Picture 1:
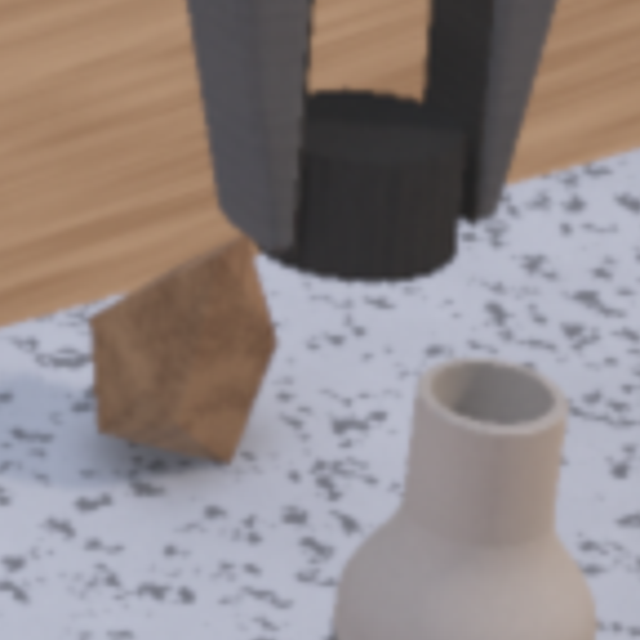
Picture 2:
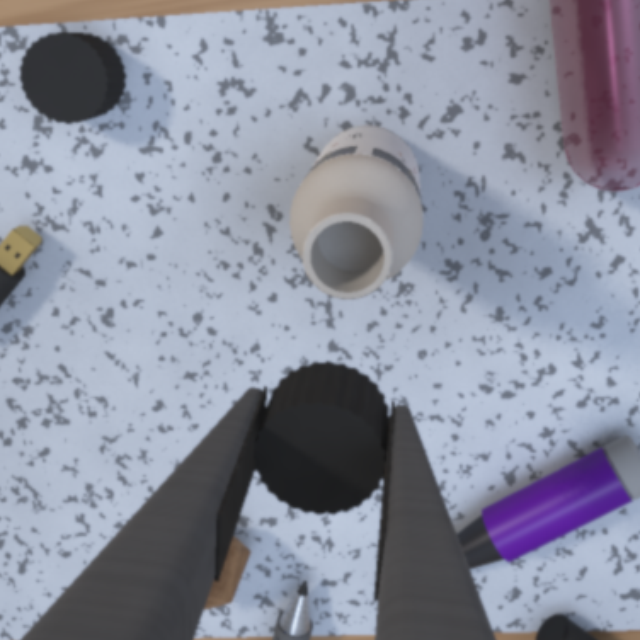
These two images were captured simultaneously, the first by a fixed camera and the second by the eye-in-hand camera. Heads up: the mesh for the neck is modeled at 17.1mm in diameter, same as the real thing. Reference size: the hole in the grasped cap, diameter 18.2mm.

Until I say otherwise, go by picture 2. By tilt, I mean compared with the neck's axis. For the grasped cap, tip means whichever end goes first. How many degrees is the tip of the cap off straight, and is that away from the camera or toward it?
5°, toward the camera
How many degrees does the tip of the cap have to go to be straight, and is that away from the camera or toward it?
5°, away from the camera
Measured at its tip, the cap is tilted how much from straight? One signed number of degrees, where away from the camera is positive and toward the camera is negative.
-5°
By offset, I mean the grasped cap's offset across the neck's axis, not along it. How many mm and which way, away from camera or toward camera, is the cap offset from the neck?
31.6 mm away from the camera.
